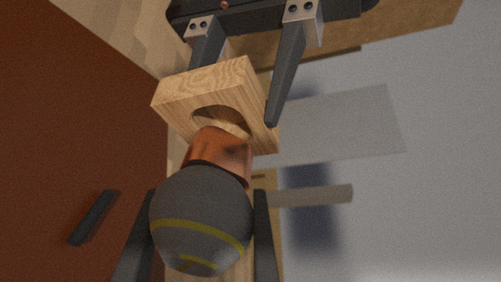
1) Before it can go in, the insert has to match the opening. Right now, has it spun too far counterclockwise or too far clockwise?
counterclockwise
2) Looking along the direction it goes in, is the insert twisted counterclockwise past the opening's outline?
Yes.
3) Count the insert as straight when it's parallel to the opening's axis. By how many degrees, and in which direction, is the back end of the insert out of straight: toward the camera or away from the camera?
10°, toward the camera
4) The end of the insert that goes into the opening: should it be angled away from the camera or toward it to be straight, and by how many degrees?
Toward the camera, 10°
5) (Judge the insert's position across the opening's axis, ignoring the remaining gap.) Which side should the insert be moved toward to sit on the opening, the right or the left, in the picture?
left
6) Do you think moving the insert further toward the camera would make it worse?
Yes
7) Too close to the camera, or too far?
Too close.
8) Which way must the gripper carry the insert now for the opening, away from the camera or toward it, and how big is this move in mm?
Away from the camera, 2 mm.
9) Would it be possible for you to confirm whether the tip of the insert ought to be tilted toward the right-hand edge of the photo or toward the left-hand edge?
It ought to be tilted toward the left-hand edge.
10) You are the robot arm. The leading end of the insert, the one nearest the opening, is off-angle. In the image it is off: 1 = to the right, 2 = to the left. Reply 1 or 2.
1
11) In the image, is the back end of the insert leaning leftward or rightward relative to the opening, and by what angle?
Leftward, 4°
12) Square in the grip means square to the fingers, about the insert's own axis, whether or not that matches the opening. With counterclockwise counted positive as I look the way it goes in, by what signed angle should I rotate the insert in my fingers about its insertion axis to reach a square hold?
32°
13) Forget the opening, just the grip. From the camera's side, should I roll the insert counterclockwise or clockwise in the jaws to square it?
counterclockwise
